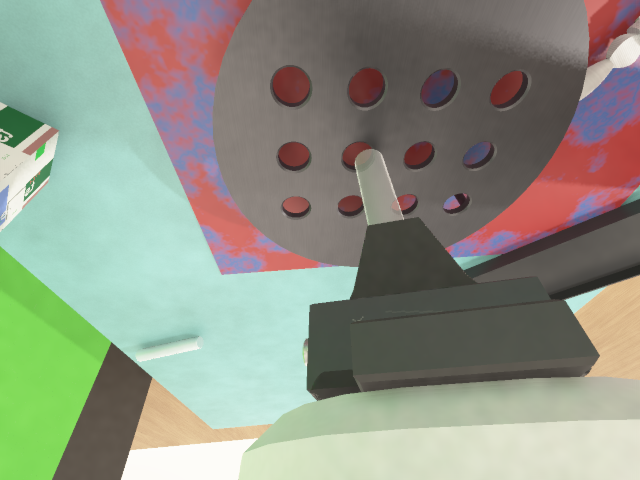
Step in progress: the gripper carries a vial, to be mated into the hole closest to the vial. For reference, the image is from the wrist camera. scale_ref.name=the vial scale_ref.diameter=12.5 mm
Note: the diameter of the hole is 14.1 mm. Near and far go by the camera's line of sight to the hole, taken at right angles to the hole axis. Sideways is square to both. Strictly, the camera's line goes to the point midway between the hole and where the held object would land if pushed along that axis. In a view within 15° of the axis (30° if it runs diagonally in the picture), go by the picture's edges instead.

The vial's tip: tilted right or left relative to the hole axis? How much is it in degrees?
2° right
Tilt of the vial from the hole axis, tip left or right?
Right
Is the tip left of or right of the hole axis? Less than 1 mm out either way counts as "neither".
Right
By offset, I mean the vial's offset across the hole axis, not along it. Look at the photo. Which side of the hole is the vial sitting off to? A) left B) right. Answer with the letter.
B
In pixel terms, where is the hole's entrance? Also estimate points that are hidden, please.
(358, 157)
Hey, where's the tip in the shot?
(368, 160)
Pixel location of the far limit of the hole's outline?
(362, 169)
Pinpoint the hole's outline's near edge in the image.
(353, 144)
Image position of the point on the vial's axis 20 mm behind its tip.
(376, 188)
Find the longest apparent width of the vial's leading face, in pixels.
26
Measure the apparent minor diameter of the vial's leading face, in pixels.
21
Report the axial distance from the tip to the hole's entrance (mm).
4.0
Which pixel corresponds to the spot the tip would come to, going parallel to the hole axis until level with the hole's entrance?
(366, 155)
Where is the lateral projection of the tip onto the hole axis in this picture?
(359, 162)
